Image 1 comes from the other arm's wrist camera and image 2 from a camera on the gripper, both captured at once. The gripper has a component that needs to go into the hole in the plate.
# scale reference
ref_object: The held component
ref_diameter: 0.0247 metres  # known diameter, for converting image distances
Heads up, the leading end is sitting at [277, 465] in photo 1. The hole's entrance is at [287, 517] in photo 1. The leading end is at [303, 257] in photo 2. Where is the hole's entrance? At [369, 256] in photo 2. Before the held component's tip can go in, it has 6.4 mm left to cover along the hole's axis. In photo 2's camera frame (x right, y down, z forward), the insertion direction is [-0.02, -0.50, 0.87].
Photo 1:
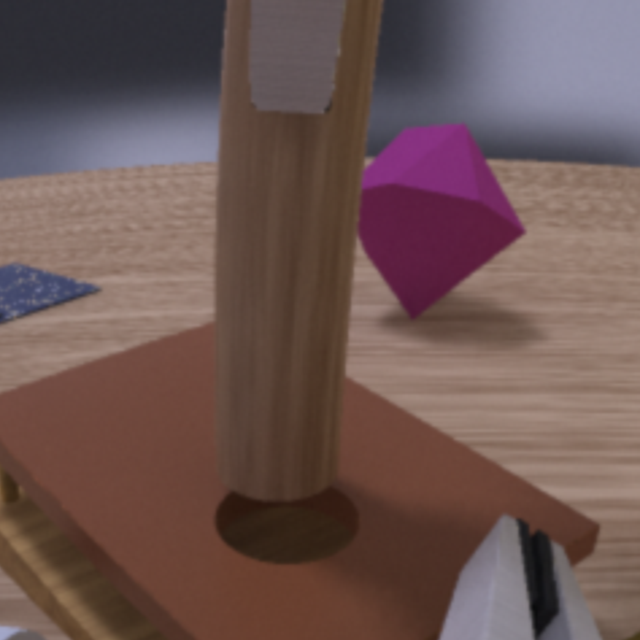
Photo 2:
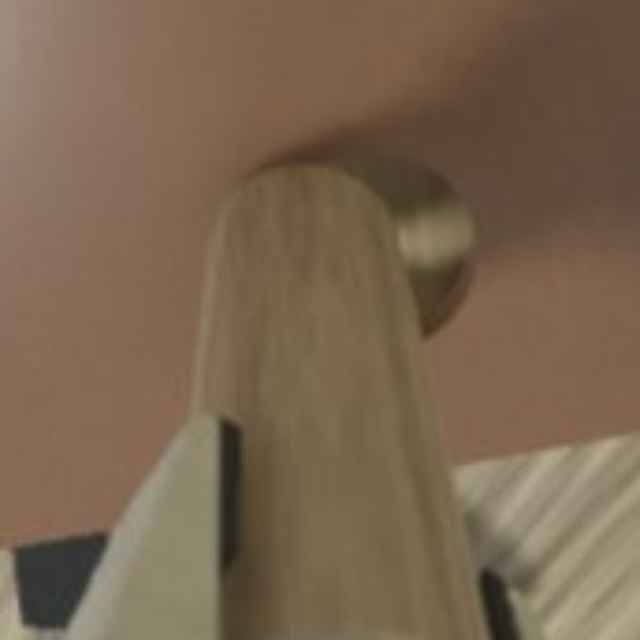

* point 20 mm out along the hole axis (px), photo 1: [289, 430]
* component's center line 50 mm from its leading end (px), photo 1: [286, 224]
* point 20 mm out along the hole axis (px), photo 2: [380, 314]
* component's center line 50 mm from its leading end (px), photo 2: [315, 432]
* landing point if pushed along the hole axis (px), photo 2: [302, 240]
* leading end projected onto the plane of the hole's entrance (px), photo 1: [276, 491]
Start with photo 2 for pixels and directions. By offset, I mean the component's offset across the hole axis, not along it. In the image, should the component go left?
No
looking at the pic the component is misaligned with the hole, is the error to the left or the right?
to the left
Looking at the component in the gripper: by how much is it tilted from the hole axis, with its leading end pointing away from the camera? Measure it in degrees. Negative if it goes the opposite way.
0
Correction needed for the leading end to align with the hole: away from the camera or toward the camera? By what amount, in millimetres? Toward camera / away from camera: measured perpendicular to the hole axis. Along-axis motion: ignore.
away, 3 mm
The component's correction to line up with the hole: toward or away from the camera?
Away
